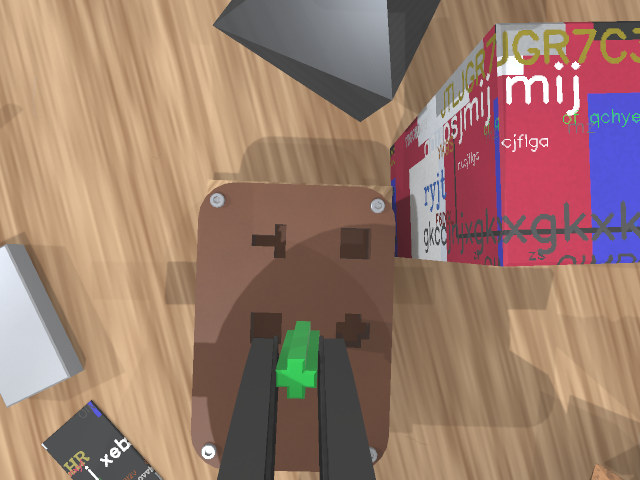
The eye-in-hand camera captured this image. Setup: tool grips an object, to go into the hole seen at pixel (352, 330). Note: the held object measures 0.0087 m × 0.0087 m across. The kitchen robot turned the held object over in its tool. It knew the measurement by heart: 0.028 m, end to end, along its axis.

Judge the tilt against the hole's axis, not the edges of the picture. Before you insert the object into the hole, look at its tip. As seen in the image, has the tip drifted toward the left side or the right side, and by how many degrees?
The right side, 3 degrees

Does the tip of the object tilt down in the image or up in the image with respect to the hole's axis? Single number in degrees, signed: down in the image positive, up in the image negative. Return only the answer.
-7

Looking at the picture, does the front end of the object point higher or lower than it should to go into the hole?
higher

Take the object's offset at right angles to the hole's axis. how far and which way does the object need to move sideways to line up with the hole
14 mm right

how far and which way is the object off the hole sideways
14 mm left
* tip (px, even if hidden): (303, 336)
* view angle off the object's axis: 19 degrees

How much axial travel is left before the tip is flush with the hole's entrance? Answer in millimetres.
Hard to tell when looking along the axis: roughly 0 to 12 mm. A side view would help.
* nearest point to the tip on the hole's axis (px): (356, 336)
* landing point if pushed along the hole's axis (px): (303, 330)
